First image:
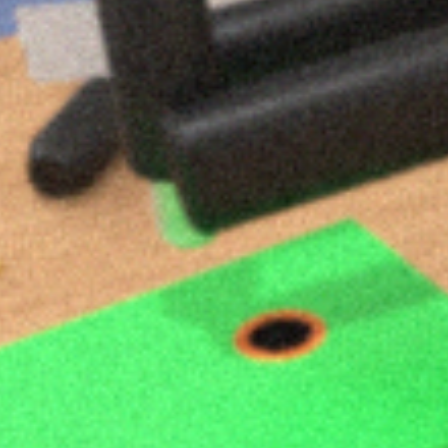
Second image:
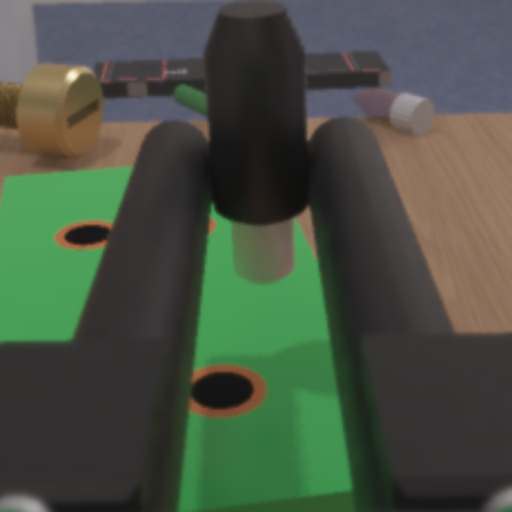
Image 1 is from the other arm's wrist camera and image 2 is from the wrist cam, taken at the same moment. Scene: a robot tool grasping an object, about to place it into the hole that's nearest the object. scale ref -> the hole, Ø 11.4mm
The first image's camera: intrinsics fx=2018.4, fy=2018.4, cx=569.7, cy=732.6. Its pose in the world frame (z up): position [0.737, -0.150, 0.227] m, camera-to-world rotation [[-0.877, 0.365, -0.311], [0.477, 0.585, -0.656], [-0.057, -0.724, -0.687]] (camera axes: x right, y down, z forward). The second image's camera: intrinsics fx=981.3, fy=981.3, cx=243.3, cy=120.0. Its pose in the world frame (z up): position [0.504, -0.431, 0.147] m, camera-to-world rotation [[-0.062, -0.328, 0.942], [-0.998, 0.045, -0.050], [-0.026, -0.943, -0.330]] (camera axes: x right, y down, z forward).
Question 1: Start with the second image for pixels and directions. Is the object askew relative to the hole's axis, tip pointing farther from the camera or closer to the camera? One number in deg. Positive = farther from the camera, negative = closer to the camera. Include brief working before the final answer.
Tip at [264, 274]
30 mm back along its center line: [257, 116]
If it were straight, that would be at [261, 114]
The difference has a component of 1.5 px closer to the camera
At about 1.95 px/mm, that's 1.5 / 1.95 = 0.8 mm
Its tail end leans asin(0.8 / 30) = 2° that way, so its tip points farther from the camera
=> +2
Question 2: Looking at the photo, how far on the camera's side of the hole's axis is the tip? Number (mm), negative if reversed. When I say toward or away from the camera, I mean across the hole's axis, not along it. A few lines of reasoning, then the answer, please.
The second image: tip at [264, 274], hole at [221, 390]
The first image: tip at [192, 236], hole at [280, 335]
Let g be the gap along the axis, d the offset away from the second image's camera, and s the offset to the right in the second image
s ≈ 8.1 mm
In the second image it looks 19.6 mm out along the axis: 0.82 g + 0.57 d - 0.02 s = 19.6
In the first image it looks -11.2 mm across the axis (right is positive): -0.97 d - 0.25 s = -11.2
Solving: g = 17.5 mm, d = 9.5 mm
=> -9.5
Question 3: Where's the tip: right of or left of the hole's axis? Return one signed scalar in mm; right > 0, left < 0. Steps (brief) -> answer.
Tip at [264, 274], hole at [221, 390]
Gap along the axis ≈ 17.4 mm
Pushed straight in, it lands at [266, 358]
Its miss has a component of 45.4 px right
Scale that way ≈ 5.58 px/mm
Offset = 45.4 / 5.58 = 8.1 mm
=> +8.1
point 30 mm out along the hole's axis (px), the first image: [250, 171]
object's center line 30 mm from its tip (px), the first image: [162, 61]
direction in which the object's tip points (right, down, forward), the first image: [0.02, 0.72, 0.70]
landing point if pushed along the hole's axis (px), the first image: [211, 328]
